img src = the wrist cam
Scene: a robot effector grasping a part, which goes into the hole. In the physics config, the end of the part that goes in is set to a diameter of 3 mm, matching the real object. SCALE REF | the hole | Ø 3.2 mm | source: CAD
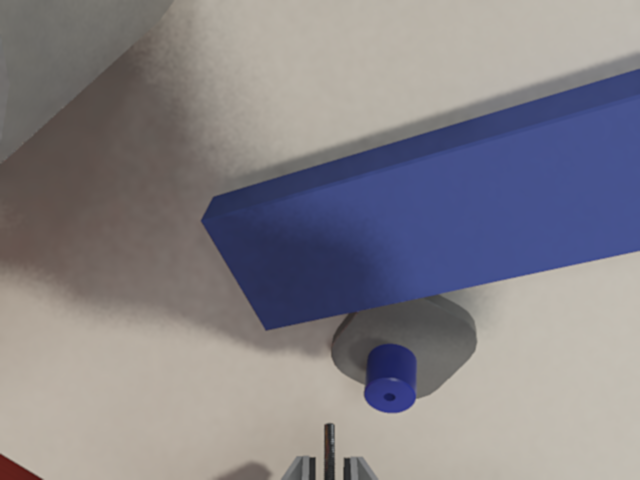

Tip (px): [329, 425]
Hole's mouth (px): [389, 397]
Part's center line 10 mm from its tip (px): [329, 461]
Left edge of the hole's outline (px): [383, 396]
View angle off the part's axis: 61°
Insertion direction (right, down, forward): [0.14, -0.58, 0.80]
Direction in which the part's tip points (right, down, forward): [0.01, -0.71, 0.71]
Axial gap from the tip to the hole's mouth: 0.008 m
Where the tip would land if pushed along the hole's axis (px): [333, 401]
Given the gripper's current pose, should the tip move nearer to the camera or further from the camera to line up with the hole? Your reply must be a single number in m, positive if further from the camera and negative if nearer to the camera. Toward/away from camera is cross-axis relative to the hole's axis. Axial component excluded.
-0.005
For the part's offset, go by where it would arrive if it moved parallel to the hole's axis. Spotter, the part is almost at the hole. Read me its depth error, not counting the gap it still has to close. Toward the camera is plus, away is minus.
-5 mm
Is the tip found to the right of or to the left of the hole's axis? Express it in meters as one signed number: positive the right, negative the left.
-0.015
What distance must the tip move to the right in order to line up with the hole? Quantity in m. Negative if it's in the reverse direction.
0.015
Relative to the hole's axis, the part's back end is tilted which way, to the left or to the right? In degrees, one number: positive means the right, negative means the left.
8
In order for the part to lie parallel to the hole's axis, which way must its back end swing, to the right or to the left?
Left
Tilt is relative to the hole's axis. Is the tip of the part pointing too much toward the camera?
Yes
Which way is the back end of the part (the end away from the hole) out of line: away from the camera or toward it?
Away from the camera
